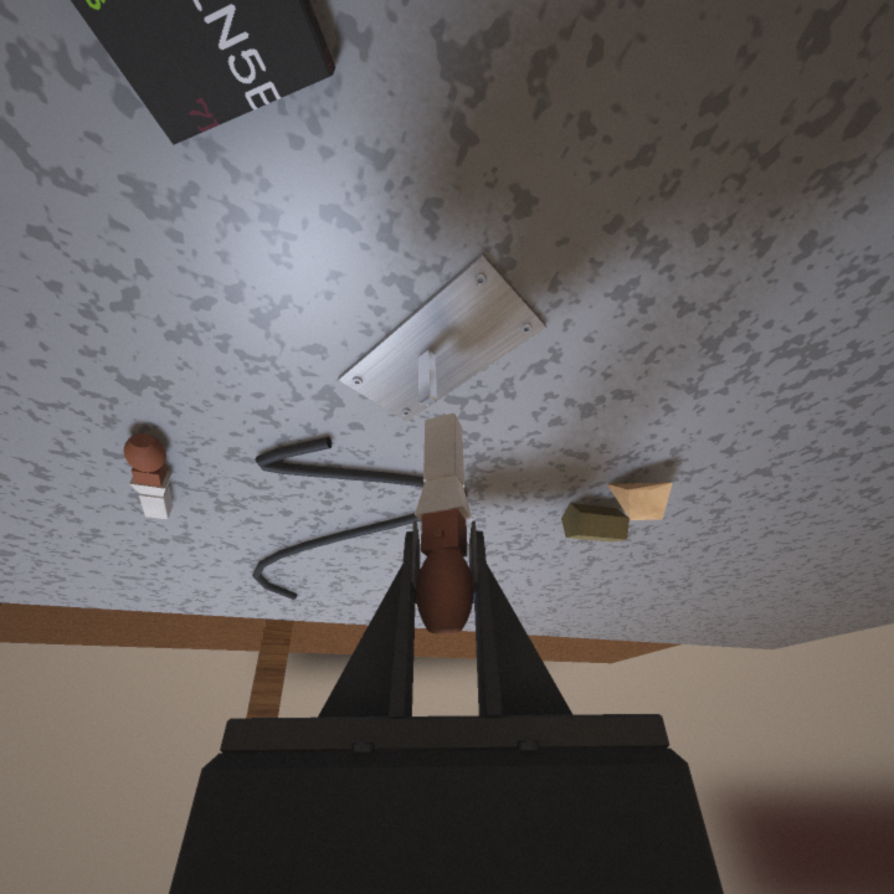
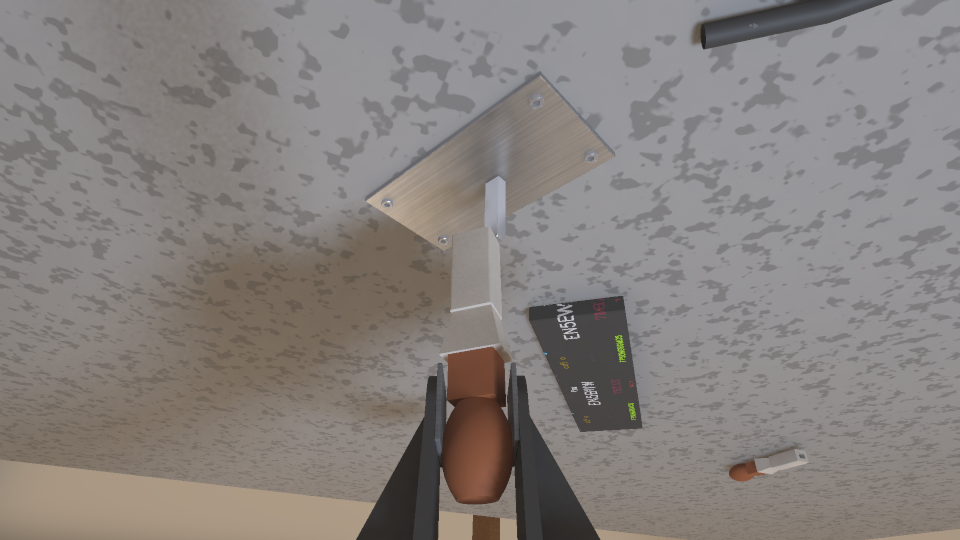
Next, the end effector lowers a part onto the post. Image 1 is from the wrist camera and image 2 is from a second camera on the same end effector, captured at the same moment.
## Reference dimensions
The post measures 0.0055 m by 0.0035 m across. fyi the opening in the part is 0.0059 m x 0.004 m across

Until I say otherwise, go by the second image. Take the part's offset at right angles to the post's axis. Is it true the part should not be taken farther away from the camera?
No
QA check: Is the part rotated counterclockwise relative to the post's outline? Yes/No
No
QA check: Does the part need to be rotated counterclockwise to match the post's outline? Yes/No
Yes
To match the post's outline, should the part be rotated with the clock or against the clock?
against
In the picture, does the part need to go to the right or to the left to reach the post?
It needs to go to the right.
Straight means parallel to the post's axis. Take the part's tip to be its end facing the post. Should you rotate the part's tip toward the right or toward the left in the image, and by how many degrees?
Toward the right, 2°
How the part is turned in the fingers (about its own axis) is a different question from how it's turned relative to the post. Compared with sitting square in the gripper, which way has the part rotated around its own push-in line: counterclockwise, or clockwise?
It has rotated counterclockwise, by 20 degrees.
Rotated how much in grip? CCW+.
+20°
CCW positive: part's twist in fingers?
+20°
